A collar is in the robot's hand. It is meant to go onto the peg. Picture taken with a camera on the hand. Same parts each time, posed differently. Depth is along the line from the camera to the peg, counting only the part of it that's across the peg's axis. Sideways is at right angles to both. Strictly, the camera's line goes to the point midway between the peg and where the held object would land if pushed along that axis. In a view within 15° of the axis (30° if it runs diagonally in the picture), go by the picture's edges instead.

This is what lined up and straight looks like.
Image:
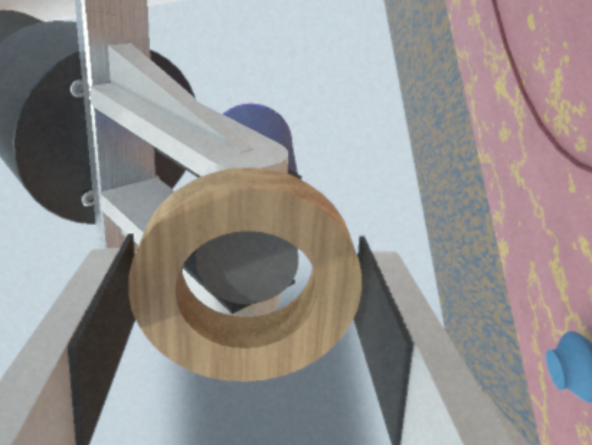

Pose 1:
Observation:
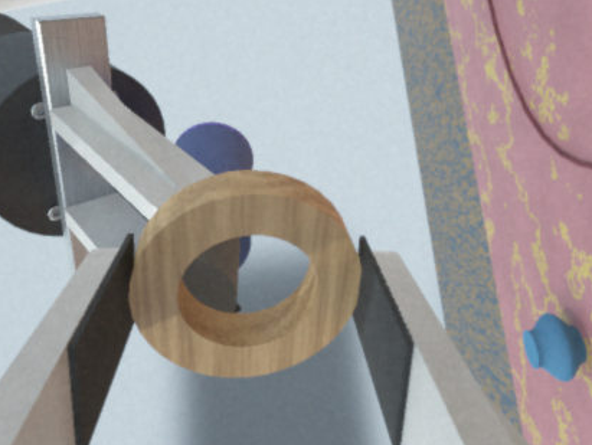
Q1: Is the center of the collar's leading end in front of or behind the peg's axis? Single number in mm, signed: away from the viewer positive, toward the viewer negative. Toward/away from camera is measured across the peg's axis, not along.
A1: -12.4
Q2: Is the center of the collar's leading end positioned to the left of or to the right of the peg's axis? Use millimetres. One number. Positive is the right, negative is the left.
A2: +10.4
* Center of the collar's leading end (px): (246, 263)

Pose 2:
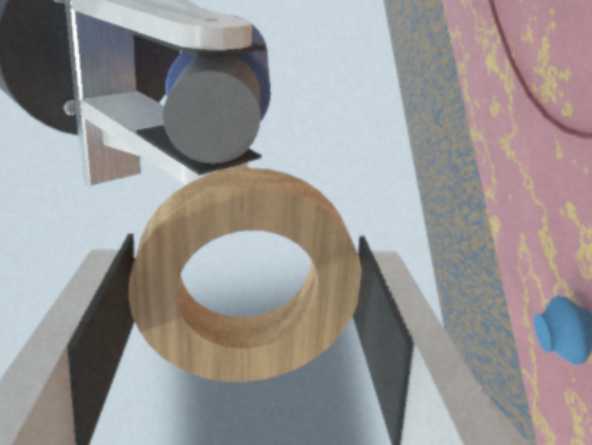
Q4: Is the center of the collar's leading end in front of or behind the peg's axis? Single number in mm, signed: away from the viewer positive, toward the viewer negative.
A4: +22.7
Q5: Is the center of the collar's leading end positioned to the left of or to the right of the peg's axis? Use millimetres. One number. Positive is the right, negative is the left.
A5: +9.9
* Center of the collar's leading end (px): (246, 264)

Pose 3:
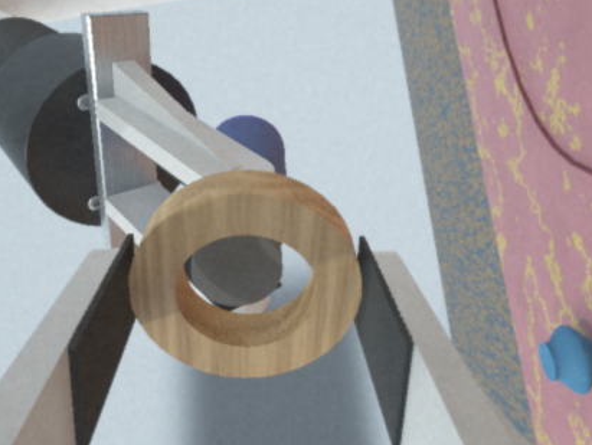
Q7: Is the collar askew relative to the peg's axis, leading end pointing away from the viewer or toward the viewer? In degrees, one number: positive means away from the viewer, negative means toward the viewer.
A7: -2
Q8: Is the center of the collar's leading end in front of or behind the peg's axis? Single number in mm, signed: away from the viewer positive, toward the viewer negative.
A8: -8.5
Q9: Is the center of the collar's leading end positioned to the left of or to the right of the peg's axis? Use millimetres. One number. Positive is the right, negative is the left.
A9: +2.3
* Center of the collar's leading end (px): (248, 263)

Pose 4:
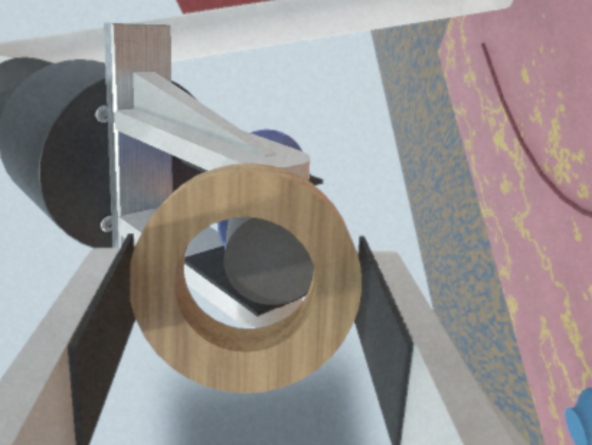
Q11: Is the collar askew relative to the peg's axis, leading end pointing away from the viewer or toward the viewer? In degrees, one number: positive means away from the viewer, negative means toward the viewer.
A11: +6
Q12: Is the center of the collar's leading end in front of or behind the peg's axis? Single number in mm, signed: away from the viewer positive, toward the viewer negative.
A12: +0.1
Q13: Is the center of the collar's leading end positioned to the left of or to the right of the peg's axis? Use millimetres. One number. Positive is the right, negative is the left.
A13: -4.8
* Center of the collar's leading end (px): (249, 267)

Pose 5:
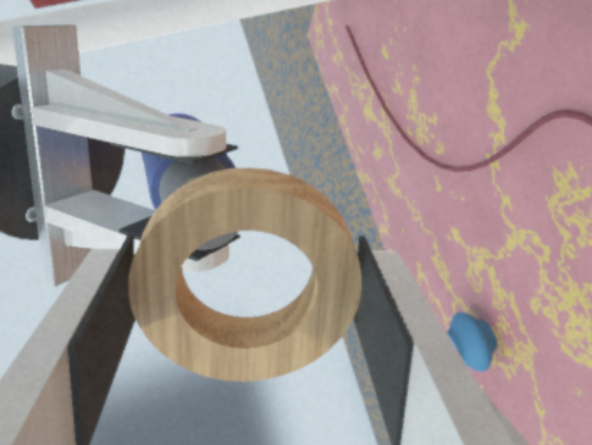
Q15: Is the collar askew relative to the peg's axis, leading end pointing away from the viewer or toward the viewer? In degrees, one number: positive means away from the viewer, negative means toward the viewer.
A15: -1
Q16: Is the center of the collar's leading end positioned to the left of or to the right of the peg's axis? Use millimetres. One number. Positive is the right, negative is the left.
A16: +3.0
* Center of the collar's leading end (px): (248, 264)

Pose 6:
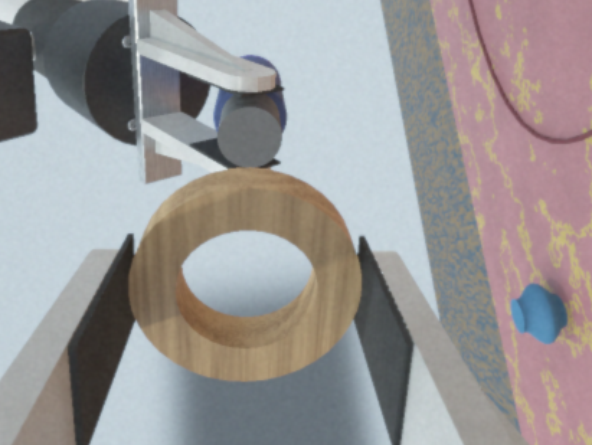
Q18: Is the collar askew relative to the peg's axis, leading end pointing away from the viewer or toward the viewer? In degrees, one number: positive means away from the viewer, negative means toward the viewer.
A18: 0
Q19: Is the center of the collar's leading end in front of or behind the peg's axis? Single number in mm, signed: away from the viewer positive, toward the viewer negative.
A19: +2.3
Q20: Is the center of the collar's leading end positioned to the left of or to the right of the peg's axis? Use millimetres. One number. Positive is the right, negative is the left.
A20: +0.2
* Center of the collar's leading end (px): (248, 264)
